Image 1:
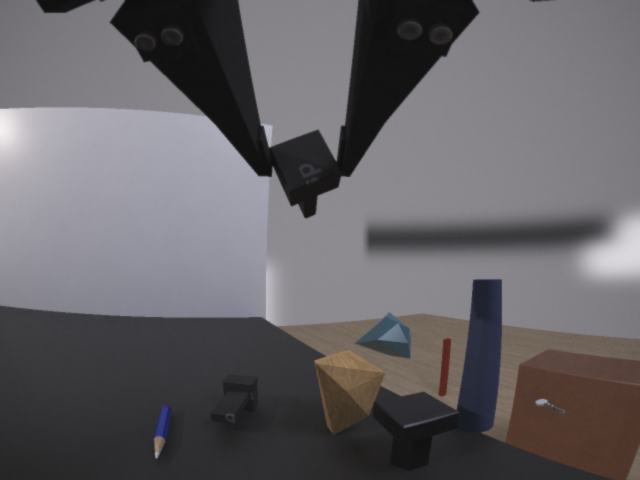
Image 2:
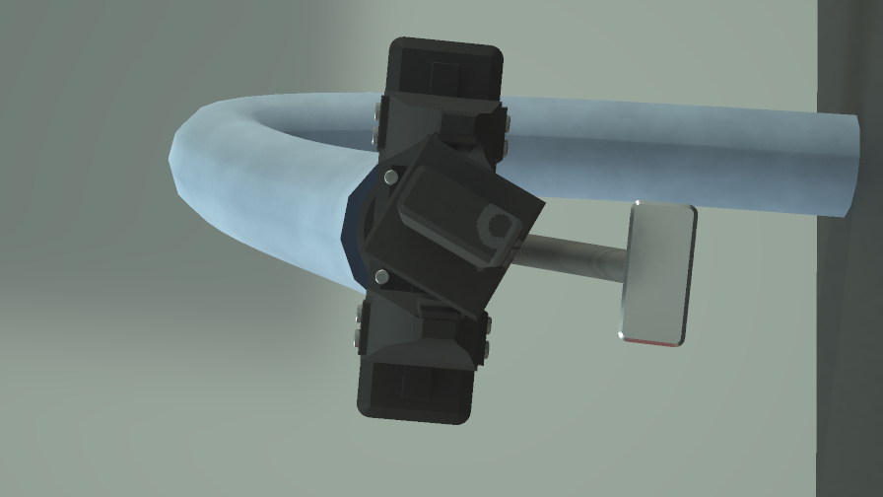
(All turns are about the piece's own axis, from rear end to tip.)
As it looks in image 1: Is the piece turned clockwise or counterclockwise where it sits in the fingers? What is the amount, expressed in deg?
counterclockwise, 24.9 degrees
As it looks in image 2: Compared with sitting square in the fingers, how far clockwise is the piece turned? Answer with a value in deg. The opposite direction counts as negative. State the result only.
24.9
